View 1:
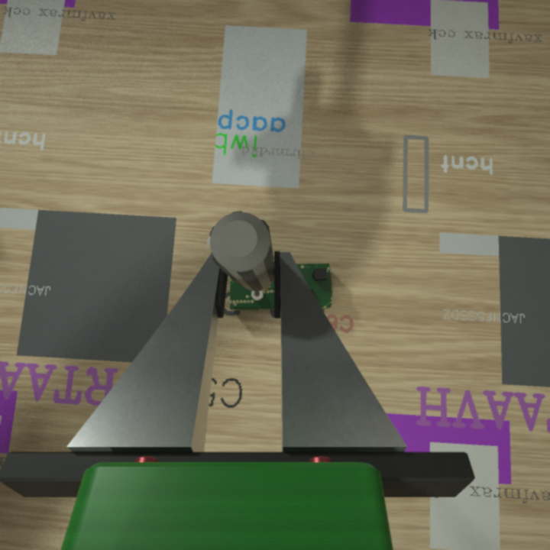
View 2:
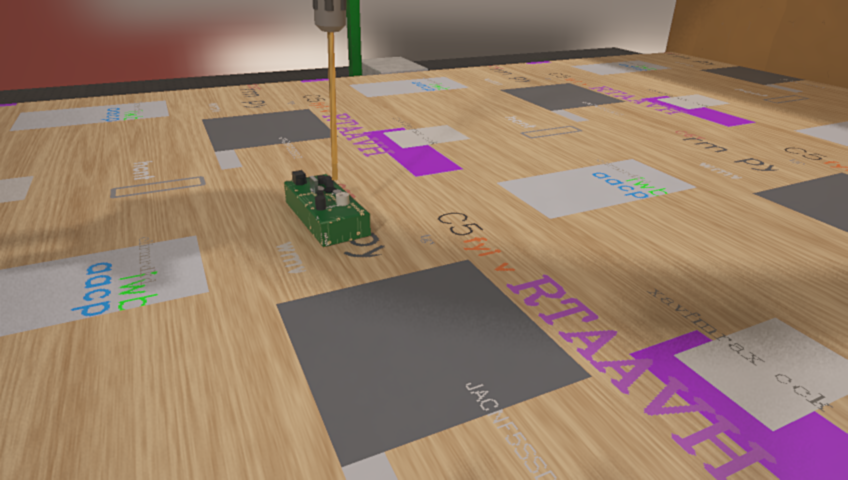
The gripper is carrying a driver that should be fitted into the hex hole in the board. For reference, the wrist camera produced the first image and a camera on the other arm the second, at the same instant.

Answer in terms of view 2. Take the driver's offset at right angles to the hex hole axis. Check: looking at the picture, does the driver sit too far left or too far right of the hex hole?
Too far left

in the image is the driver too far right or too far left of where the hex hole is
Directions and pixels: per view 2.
too far left
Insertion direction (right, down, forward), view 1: [0.00, 0.15, 0.99]
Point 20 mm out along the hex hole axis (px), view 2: [340, 160]

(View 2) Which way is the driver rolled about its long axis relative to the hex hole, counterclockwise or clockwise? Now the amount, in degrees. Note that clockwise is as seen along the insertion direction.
Unclear from this view: somewhere between 6 degrees clockwise and 36 degrees counterclockwise. I'd look again from closer, or from another side.

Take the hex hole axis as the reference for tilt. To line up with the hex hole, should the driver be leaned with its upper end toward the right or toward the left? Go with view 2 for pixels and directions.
Its upper end should be leaned toward the left.

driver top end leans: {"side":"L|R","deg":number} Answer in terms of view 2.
{"side":"R","deg":2}
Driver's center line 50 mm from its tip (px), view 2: [332, 89]
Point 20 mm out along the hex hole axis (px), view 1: [255, 290]
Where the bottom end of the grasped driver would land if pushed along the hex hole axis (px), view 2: [335, 191]
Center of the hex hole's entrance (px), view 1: [257, 293]
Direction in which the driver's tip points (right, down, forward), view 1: [0.02, 0.12, 0.99]
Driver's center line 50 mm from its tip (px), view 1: [260, 280]
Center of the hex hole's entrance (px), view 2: [342, 194]
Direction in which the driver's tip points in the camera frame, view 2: [-0.05, 0.88, 0.48]
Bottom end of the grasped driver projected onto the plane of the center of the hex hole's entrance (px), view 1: [265, 291]
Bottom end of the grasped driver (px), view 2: [335, 179]

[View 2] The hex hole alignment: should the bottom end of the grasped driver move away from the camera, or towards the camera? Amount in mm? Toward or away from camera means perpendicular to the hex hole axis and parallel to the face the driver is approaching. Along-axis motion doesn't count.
Towards, 4.5 mm

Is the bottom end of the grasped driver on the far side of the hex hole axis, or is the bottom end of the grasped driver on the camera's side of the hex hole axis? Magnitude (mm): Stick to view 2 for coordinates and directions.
Far side, 4.5 mm
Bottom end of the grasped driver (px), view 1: [265, 289]
